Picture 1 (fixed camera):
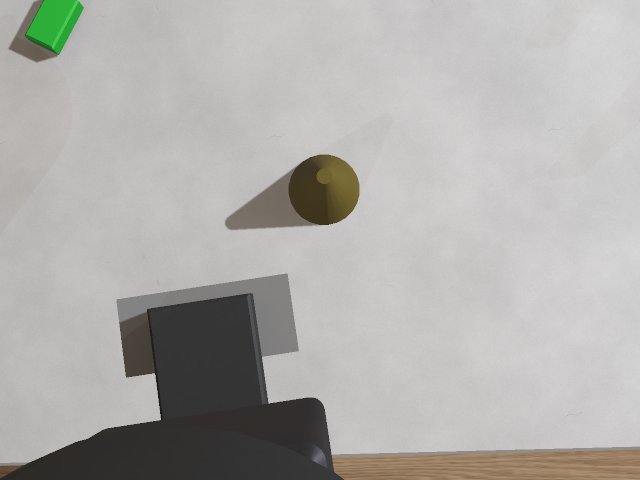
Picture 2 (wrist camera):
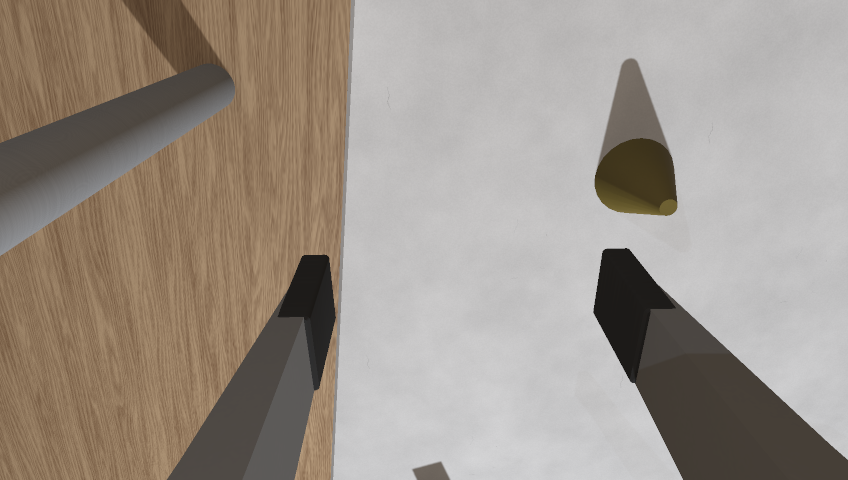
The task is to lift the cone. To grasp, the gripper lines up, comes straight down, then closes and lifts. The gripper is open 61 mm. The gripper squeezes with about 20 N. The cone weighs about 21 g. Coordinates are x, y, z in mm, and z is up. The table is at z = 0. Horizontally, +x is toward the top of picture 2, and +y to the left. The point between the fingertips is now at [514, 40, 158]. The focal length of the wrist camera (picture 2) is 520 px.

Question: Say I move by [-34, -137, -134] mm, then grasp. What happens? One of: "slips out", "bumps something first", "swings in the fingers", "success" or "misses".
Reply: bumps something first
